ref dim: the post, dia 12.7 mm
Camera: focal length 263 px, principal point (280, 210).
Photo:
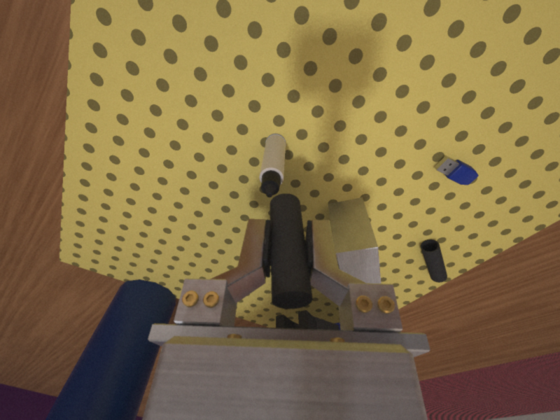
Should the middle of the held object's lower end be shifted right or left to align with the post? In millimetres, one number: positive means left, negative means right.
9
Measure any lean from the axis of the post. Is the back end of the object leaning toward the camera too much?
No
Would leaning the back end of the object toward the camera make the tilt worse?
No
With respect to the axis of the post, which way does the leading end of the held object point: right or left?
Left
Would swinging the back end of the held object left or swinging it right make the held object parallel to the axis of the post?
Left
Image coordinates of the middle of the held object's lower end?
(284, 204)
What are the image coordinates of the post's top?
(269, 195)
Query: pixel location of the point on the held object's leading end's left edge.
(269, 203)
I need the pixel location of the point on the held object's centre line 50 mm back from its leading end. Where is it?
(291, 286)
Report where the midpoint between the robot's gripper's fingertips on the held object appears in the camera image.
(288, 230)
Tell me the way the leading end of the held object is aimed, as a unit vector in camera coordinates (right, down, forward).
[-0.04, -0.73, 0.69]
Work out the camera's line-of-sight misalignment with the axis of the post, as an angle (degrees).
37°
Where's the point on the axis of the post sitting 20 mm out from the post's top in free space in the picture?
(266, 217)
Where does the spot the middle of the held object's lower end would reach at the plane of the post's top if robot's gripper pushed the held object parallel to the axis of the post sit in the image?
(285, 193)
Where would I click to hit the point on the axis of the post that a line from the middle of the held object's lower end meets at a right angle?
(267, 206)
